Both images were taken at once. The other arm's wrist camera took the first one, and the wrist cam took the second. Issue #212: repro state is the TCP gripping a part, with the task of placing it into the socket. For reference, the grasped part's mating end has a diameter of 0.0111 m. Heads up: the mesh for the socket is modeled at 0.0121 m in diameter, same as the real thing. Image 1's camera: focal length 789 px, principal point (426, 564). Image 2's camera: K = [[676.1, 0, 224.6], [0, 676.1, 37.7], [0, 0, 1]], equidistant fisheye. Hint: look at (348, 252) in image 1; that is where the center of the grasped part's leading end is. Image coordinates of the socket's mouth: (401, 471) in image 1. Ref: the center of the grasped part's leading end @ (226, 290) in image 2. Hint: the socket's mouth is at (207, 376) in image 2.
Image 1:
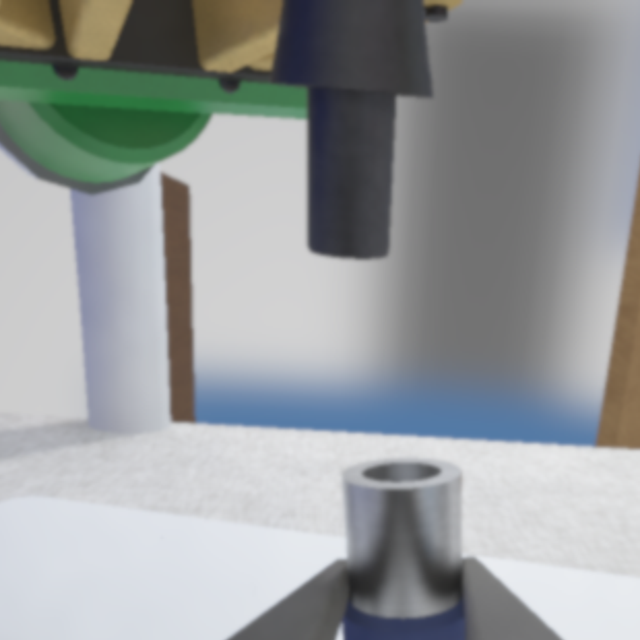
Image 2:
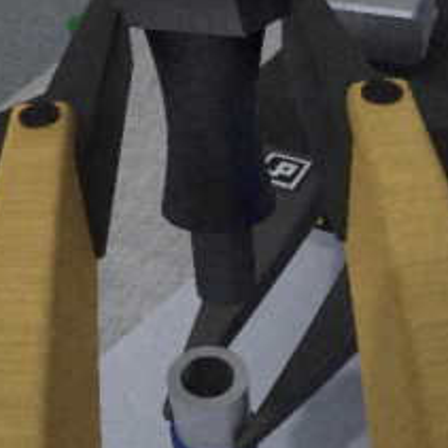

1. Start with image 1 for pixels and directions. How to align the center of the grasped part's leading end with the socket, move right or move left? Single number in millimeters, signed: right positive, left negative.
6.1
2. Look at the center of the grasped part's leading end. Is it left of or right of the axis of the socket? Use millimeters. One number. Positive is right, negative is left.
-6.1
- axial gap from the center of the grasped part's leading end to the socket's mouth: 30.8 mm
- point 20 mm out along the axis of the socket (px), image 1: (396, 333)
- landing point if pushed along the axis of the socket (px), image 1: (360, 473)
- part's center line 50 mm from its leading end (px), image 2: (205, 31)
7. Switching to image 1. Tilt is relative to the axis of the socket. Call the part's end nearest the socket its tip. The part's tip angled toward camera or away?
away
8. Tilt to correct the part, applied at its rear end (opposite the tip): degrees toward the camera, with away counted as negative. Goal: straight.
-9°
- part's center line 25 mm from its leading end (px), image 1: (353, 32)
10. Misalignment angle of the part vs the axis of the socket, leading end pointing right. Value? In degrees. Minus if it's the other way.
-5
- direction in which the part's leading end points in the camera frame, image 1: [-0.07, 0.87, 0.49]
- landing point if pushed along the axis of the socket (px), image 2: (232, 385)
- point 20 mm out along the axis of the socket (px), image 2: (201, 318)
